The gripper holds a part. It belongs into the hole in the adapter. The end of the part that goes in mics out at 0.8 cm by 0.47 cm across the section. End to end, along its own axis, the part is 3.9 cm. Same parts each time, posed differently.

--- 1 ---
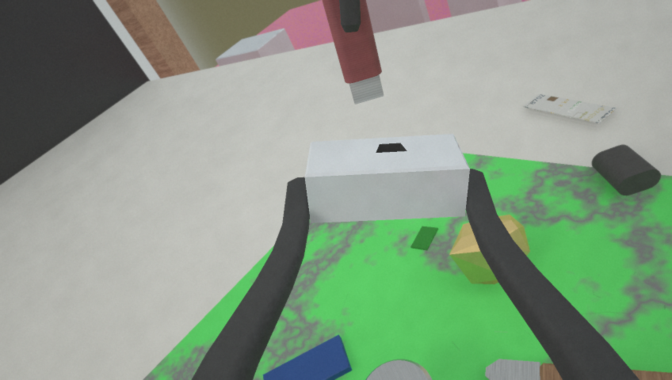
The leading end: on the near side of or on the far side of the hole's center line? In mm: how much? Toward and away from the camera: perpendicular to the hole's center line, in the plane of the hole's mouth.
0 mm
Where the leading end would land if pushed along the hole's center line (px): (370, 149)

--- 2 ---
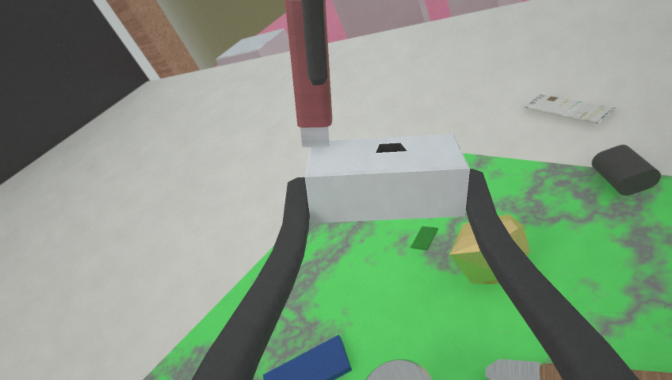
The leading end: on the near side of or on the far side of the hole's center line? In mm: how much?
Far side, 4 mm
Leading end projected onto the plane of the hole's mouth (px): (317, 146)

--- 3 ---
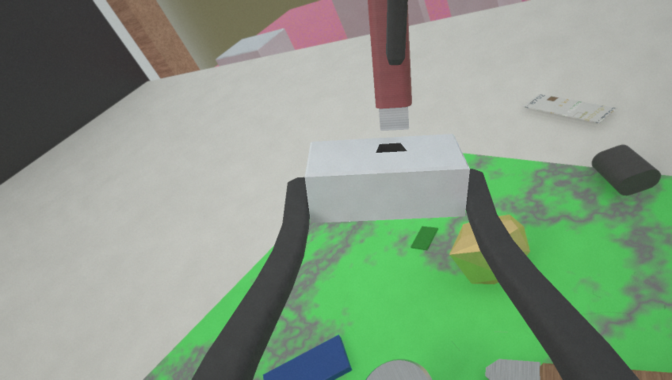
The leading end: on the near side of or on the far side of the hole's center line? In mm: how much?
Far side, 2 mm
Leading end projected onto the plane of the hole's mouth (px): (395, 144)

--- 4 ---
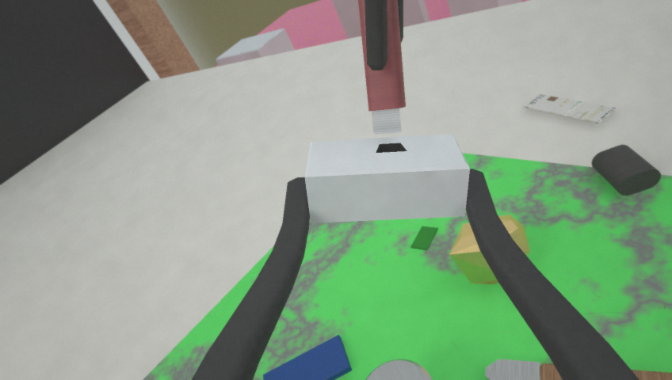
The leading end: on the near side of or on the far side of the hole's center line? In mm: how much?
Far side, 2 mm
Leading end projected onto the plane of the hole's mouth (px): (389, 144)

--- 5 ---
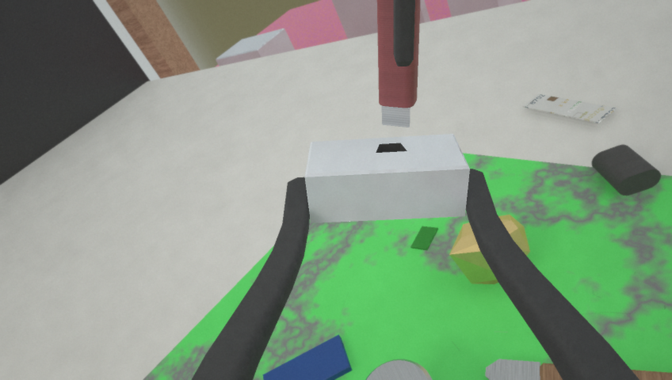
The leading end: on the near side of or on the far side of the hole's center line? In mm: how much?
Far side, 4 mm
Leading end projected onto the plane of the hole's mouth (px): (397, 141)

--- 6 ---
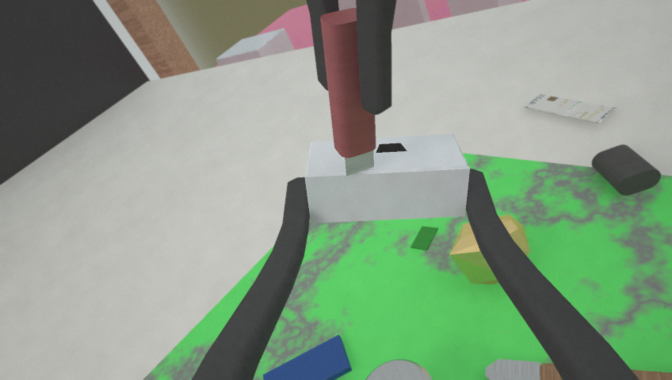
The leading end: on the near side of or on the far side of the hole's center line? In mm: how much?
Near side, 12 mm
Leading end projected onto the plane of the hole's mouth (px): (356, 169)

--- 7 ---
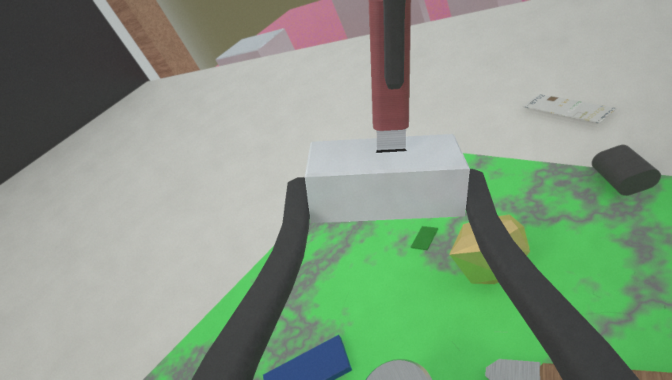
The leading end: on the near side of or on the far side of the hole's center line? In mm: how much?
0 mm
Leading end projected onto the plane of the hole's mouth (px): (390, 147)

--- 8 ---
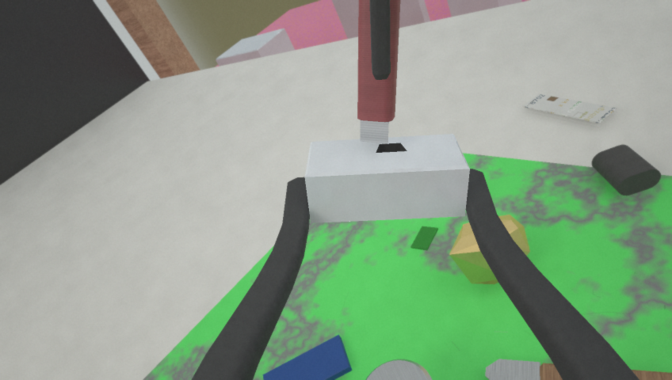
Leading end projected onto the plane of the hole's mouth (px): (375, 148)
